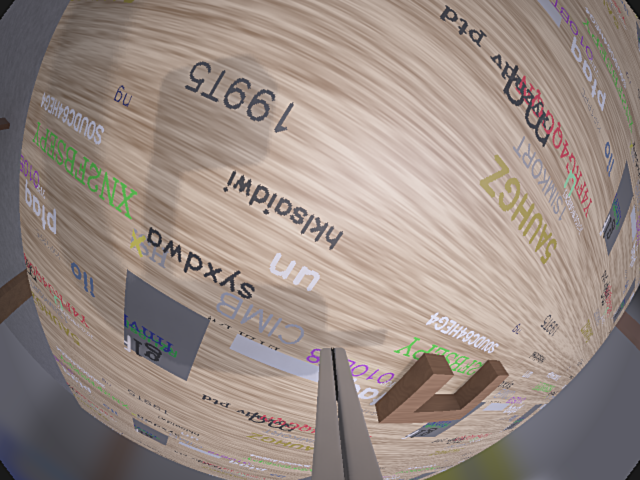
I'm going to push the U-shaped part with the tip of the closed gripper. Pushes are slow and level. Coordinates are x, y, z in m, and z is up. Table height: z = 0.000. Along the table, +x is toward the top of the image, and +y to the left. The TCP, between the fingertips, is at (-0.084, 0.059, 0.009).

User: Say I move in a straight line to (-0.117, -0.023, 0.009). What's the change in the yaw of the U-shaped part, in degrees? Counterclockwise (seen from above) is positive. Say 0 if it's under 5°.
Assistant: -23
